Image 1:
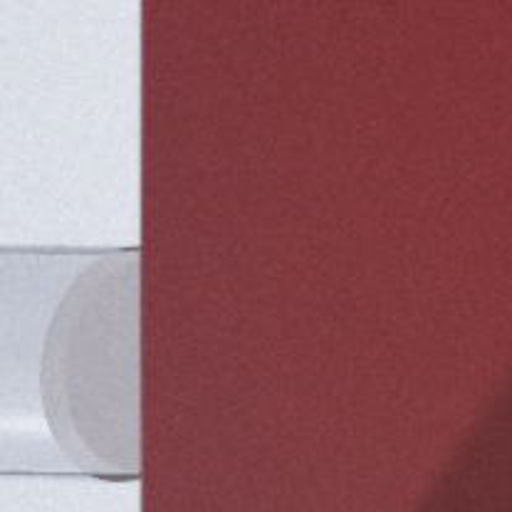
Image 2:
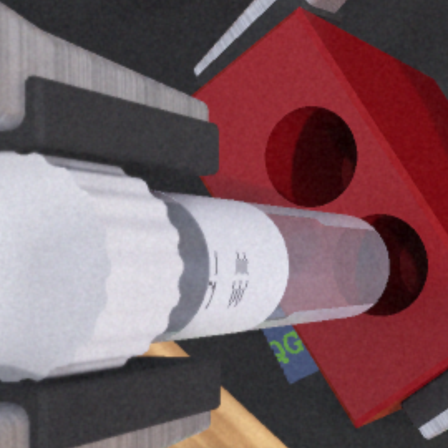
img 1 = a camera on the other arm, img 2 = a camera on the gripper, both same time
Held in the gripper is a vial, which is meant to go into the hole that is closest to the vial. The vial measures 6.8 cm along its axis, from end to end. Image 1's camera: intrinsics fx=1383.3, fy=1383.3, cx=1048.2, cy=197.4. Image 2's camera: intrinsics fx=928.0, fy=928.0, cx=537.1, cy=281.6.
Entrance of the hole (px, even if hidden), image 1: (271, 382)
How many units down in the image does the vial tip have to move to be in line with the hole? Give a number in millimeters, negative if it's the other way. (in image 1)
+1
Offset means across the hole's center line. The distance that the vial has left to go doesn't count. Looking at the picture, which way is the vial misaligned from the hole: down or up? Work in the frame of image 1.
Up
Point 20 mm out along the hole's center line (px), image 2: (324, 266)
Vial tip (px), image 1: (150, 363)
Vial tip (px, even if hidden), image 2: (343, 266)
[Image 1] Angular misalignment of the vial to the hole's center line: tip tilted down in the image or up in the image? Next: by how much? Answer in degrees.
0 deg
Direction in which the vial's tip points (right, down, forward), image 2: [0.22, -0.02, 0.98]
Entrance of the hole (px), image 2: (379, 265)
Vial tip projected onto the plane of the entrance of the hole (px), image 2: (369, 265)
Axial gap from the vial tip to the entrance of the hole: 10 mm
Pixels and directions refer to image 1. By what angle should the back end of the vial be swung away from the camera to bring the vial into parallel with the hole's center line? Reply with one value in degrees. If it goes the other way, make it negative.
+1
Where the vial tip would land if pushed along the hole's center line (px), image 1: (286, 365)
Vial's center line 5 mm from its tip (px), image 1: (82, 362)
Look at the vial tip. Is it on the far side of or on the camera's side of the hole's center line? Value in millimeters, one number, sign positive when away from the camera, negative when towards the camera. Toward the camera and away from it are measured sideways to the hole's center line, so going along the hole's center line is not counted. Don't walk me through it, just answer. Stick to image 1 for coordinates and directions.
+1
